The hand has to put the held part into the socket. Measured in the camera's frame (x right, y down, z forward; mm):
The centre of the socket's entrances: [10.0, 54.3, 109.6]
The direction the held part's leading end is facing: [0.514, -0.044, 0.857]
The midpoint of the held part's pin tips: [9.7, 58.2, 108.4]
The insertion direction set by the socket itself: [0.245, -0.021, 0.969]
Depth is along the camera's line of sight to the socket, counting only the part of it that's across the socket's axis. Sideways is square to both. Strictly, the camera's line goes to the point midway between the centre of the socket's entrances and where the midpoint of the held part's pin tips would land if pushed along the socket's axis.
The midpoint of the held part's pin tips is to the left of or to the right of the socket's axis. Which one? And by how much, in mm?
1.1 mm right
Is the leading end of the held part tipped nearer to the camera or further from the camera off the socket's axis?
Nearer
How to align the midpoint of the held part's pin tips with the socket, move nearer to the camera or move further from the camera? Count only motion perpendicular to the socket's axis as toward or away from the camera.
Nearer
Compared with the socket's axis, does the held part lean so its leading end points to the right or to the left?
Right
